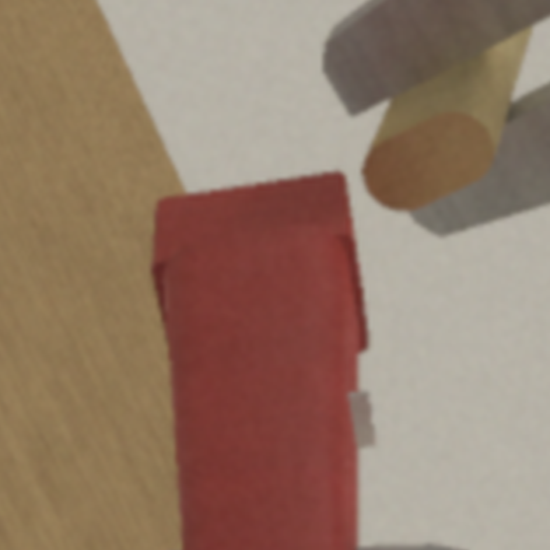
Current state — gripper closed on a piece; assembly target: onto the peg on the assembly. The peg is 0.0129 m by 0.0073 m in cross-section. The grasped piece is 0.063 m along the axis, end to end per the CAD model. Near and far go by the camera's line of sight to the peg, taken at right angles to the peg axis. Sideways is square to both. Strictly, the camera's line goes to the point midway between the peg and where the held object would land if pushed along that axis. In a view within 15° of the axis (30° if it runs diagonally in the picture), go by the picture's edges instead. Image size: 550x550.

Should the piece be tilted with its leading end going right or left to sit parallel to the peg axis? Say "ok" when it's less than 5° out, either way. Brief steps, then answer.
Leading end at (259, 240)
30 mm back along its center line: (265, 418)
If it were straight, that would be at (173, 409)
The difference has a component of 88.2 px right
At about 12.74 px/mm, that's 88.2 / 12.74 = 6.9 mm
Its back end leans asin(6.9 / 30) = 13° that way, so its leading end points left
=> right
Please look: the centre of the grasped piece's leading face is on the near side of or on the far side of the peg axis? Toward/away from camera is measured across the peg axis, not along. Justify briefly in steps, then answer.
Leading end at (259, 240), peg at (427, 162)
Gap along the axis ≈ 5.1 mm
Pushed straight on, it lands at (272, 216)
Its miss has a component of 112.5 px to the far side
Scale that way ≈ 9.73 px/mm
Offset = 112.5 / 9.73 = 11.6 mm
=> far side
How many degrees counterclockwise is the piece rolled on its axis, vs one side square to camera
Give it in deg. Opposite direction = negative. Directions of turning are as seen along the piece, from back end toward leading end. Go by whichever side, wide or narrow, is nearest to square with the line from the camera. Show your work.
Across its leading end, its midline runs from (166, 254) to (354, 225)
Square to the camera, that would run from (164, 243) to (355, 237)
So it's rolled about 8° counterclockwise
=> 8
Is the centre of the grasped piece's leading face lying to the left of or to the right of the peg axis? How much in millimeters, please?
left, 11.0 mm
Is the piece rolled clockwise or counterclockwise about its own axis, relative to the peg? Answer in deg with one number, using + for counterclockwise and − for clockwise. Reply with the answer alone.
-23
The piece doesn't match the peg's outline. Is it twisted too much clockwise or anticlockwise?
clockwise
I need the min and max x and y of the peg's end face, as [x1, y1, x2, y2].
[361, 111, 494, 211]
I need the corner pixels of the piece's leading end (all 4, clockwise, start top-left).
(153, 197), (345, 167), (362, 282), (178, 309)
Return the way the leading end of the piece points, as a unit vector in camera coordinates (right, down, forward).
[-0.03, -0.56, 0.83]
